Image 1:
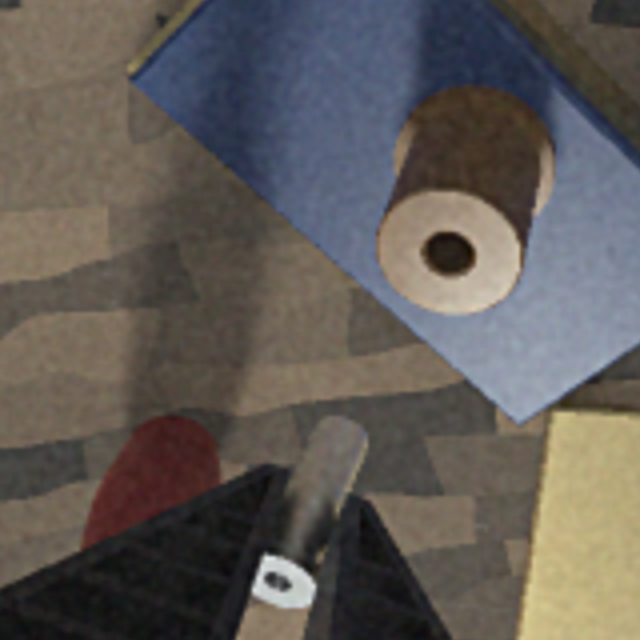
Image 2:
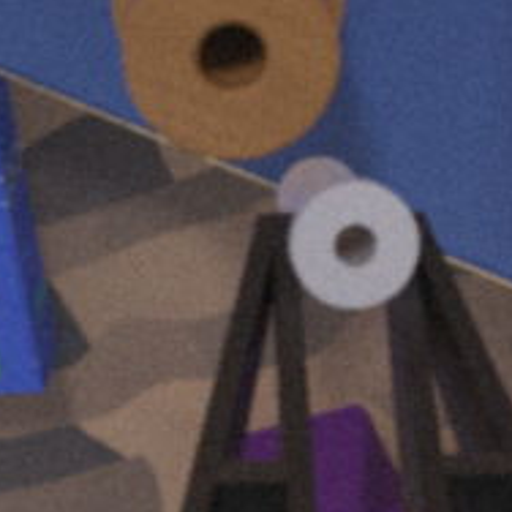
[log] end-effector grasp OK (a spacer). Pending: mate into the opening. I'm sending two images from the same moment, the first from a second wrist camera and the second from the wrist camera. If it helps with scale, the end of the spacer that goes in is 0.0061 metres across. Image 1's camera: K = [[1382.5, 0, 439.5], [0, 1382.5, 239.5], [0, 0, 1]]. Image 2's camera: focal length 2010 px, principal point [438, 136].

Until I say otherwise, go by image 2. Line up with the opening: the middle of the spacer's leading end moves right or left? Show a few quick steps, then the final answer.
Tip at [318, 197], opening at [232, 58]
Gap along the axis ≈ 40.8 mm
Pushed straight in, it lands at [293, 57]
Its miss has a component of 61.5 px right
Scale that way ≈ 10.78 px/mm
Offset = 61.5 / 10.78 = 5.7 mm
Answer: left

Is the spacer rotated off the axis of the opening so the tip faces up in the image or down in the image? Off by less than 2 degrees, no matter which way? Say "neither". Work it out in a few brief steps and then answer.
Tip at [318, 197]
10 mm back along its center line: [336, 220]
If it were straight, that would be at [326, 244]
The difference has a component of 22.9 px up in the image
At about 13.61 px/mm, that's 22.9 / 13.61 = 1.7 mm
Its tail end leans asin(1.7 / 10) = 10° that way, so its tip points down in the image
Answer: down

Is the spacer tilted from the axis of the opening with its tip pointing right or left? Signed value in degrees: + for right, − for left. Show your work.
Tip at [318, 197]
10 mm back along its center line: [336, 220]
If it were straight, that would be at [326, 244]
The difference has a component of 9.6 px right
At about 14.45 px/mm, that's 9.6 / 14.45 = 0.7 mm
Its tail end leans asin(0.7 / 10) = 4° that way, so its tip points left
Answer: -4
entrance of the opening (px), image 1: [448, 254]
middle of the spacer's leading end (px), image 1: [342, 435]
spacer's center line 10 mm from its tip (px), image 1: [311, 505]
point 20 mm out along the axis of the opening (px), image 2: [236, 120]
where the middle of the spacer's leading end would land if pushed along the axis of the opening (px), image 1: [408, 239]

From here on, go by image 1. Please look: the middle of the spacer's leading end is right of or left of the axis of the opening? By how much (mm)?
5.7 mm left

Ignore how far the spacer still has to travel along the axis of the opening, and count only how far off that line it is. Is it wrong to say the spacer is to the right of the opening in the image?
Yes
